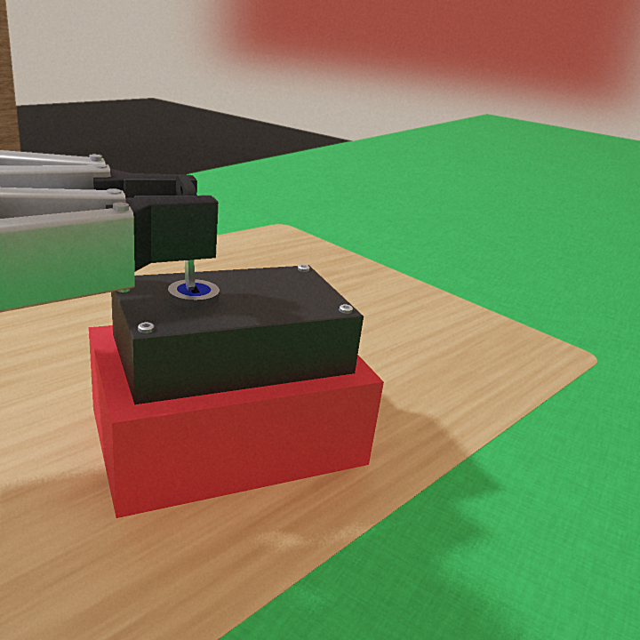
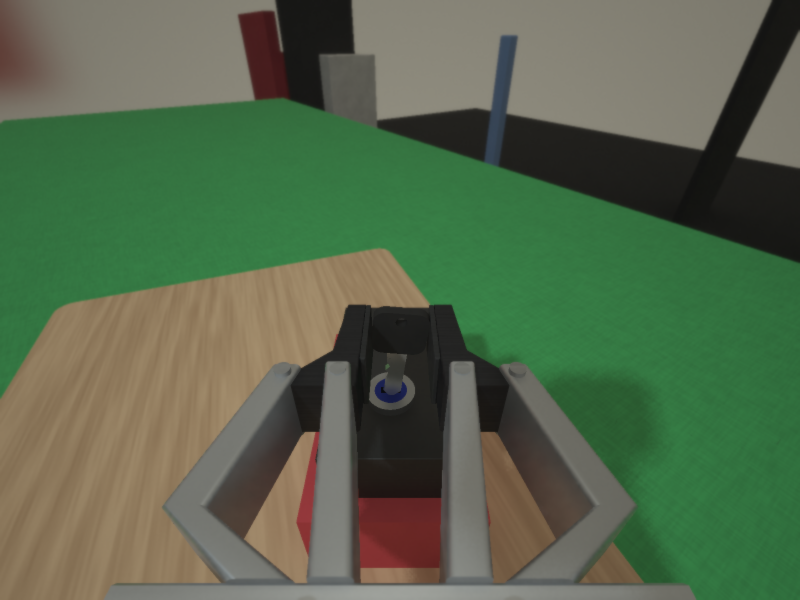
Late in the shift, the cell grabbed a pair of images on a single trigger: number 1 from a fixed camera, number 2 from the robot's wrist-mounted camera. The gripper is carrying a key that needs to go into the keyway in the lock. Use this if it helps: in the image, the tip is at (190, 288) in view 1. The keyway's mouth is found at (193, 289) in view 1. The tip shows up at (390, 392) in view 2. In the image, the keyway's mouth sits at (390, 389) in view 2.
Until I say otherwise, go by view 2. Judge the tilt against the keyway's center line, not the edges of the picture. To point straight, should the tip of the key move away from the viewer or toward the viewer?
toward
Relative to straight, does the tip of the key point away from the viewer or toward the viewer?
away
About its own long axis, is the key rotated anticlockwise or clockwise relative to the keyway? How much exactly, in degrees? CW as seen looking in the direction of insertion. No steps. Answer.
0°
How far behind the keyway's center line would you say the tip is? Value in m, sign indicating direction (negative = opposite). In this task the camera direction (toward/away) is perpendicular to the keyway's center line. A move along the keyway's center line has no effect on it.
-0.002
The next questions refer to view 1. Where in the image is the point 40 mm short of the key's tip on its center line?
(186, 193)
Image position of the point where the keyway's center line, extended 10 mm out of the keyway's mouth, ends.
(194, 265)
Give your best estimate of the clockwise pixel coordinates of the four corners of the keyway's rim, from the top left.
(187, 285), (195, 284), (200, 293), (192, 293)
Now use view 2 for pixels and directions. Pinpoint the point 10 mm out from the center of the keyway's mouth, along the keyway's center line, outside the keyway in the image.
(390, 372)
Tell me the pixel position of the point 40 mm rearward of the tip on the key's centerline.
(401, 320)
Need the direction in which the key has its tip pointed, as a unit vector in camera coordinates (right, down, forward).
[-0.10, 0.76, 0.64]
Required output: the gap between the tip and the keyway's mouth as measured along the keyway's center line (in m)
0.000 m
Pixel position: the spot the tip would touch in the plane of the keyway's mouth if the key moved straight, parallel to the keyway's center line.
(391, 392)
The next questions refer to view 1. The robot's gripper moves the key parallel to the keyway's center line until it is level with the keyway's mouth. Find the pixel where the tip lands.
(190, 289)
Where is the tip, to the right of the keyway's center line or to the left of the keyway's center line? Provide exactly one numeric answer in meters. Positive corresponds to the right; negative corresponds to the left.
-0.002
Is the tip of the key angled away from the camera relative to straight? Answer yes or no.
yes
